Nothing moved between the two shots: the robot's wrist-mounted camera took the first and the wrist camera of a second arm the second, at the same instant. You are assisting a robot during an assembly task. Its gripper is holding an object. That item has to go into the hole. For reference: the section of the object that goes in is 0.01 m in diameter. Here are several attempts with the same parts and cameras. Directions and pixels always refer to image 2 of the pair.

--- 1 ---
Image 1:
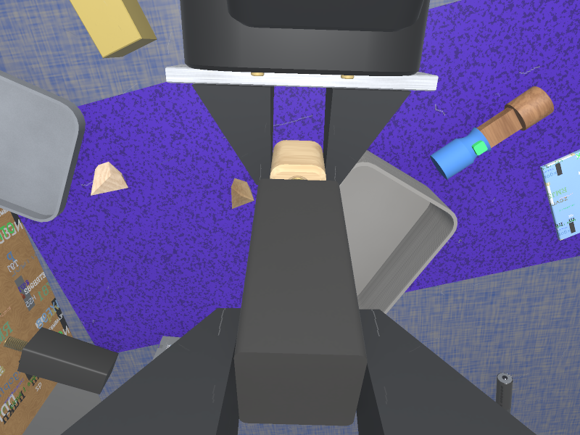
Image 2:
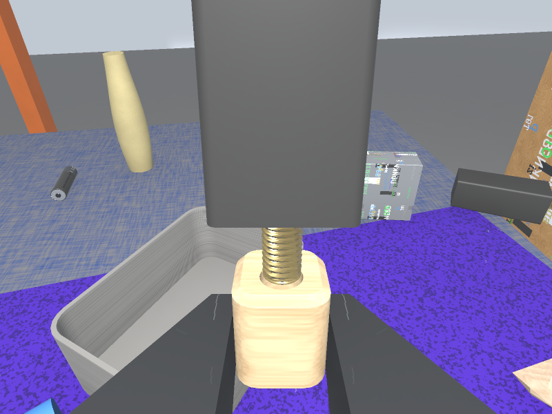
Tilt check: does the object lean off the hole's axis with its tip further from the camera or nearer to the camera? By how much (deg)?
0 degrees
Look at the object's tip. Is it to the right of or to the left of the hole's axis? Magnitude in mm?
Right, 0.1 mm
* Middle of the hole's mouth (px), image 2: (281, 276)
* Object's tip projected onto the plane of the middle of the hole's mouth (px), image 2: (281, 277)

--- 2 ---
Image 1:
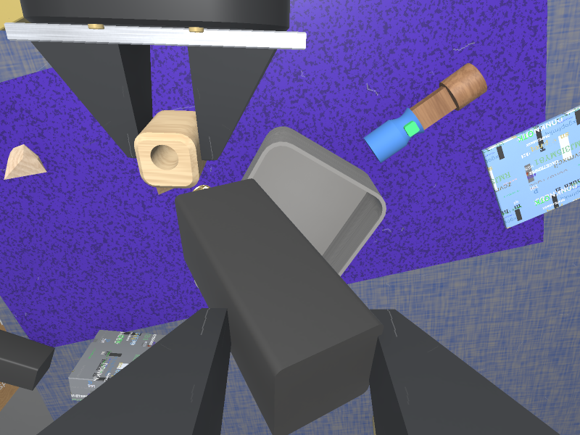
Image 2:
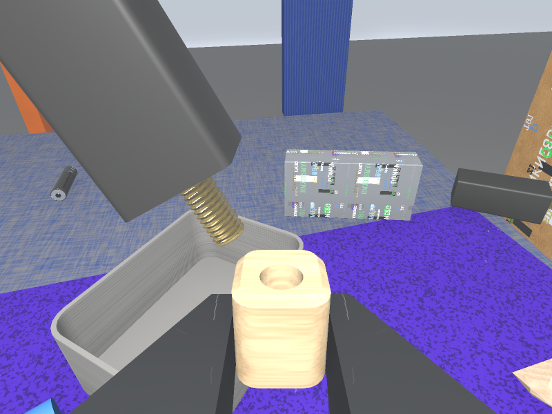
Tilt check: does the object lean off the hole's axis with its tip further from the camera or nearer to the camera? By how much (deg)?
Nearer, 3 degrees
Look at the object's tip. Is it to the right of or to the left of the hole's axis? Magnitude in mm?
Left, 13.3 mm
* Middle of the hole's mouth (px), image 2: (281, 276)
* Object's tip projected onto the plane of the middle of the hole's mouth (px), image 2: (231, 247)

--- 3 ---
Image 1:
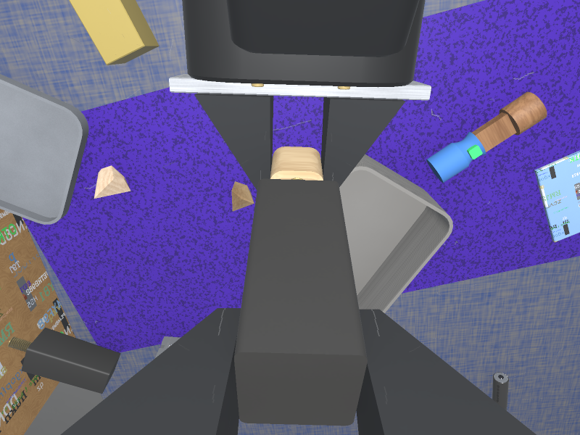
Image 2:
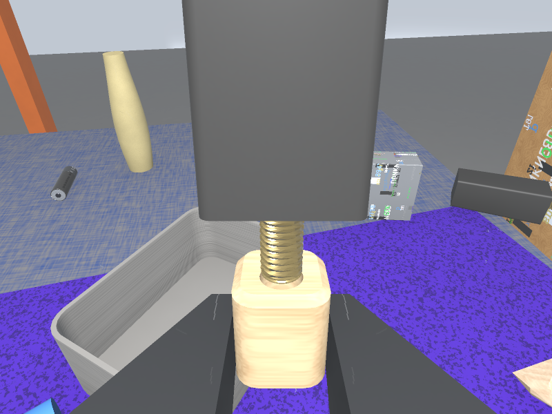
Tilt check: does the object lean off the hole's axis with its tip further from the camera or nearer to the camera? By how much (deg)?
0 degrees
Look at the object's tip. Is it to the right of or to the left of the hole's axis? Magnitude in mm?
0.0 mm
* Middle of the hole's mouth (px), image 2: (281, 276)
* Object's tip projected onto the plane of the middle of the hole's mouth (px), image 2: (281, 289)

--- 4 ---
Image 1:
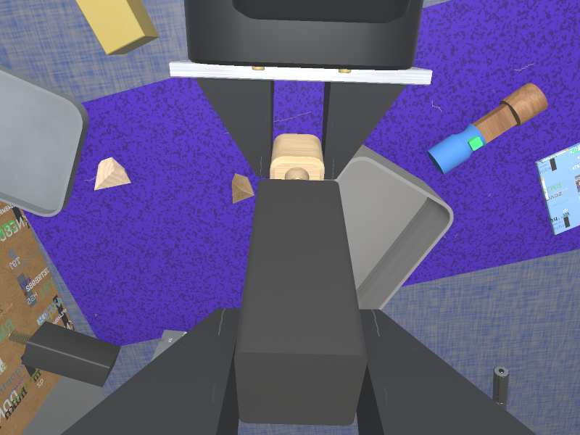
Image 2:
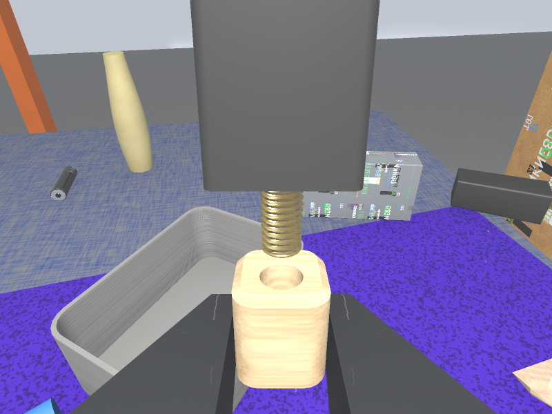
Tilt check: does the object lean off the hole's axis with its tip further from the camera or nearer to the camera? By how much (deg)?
0 degrees
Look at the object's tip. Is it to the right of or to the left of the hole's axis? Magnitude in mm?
0.0 mm
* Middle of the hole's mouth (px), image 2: (281, 276)
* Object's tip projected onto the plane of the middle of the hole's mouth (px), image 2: (281, 276)

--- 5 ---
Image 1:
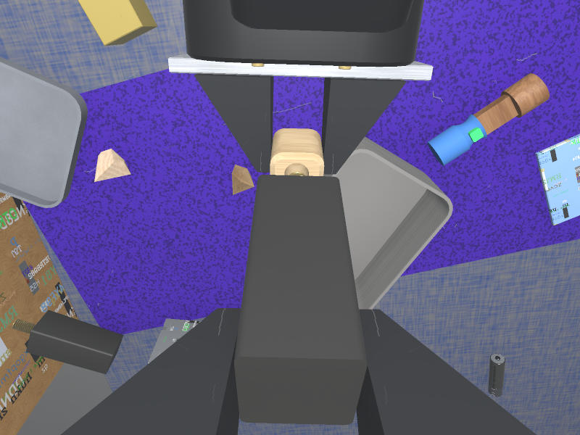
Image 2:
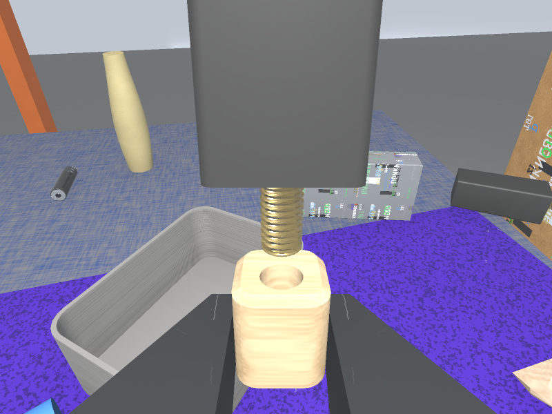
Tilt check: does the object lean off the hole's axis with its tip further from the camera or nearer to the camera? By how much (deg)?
0 degrees
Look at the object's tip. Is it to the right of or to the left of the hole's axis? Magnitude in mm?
0.0 mm
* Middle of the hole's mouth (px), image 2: (281, 276)
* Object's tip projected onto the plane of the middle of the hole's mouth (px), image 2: (281, 280)
